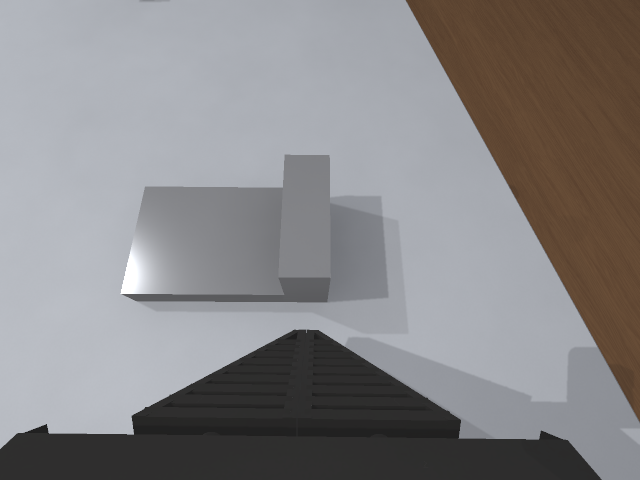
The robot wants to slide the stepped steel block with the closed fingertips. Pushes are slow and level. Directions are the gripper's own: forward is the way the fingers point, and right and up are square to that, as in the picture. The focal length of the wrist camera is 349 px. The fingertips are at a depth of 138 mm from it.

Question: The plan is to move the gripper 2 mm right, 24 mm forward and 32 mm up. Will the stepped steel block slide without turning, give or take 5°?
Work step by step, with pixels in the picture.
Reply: The push goes from [306, 347] to [313, 254].
In the picture, it goes mostly up.
The center of mass is at [253, 238]. Projected to the push's height, it's at [247, 224].
The push's line passes right of the center of mass.
Pushing up, right of the center of mass, turns it counterclockwise.
Answer: No.

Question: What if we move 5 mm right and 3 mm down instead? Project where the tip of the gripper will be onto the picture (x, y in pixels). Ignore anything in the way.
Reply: [318, 353]
